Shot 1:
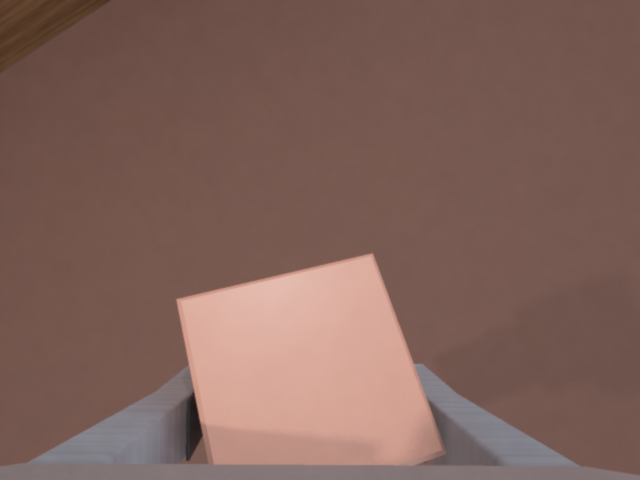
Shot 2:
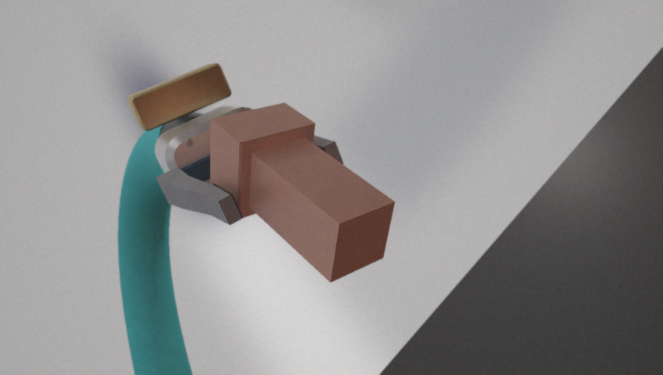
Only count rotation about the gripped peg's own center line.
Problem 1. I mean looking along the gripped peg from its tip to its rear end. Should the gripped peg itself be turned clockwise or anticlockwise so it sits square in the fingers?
Anticlockwise
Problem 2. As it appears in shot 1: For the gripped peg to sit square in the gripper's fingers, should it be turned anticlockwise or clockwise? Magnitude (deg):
Clockwise, 17°
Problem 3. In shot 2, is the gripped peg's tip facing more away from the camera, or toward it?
Toward
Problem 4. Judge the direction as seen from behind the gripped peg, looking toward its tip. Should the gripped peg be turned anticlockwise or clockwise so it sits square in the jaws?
Clockwise
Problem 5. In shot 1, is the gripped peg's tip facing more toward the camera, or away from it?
Away
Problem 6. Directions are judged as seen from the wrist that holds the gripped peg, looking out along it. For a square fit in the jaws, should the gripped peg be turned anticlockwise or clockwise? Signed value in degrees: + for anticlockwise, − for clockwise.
-17
